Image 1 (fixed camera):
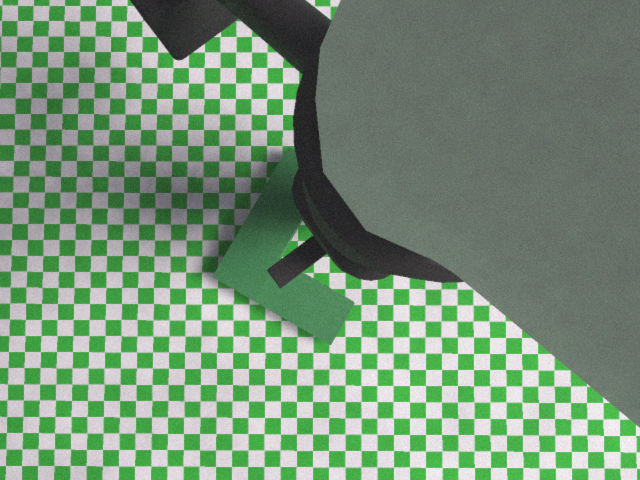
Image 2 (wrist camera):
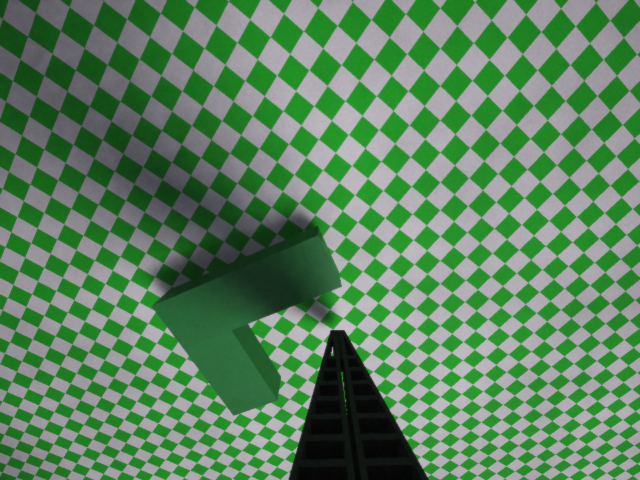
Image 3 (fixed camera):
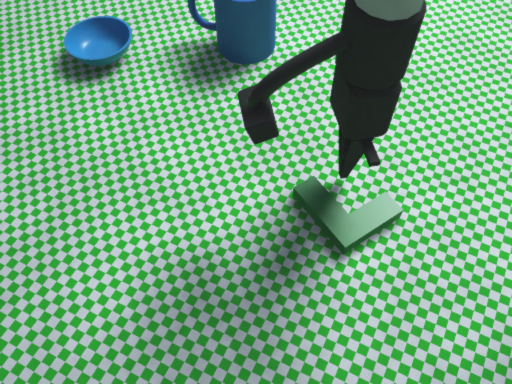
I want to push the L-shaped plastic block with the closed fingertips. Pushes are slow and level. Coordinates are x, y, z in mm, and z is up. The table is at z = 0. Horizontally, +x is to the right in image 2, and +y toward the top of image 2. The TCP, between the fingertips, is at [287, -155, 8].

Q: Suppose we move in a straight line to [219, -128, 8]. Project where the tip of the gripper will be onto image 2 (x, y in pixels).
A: [198, 290]

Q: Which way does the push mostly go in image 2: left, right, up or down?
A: left

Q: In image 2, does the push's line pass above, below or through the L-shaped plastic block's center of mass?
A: Above it

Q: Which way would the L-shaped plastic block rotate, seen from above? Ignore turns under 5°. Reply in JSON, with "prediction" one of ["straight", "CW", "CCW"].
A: {"prediction": "CCW"}

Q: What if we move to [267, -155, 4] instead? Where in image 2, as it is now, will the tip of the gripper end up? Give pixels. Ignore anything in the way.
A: [298, 330]

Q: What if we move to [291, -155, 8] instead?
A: [344, 335]
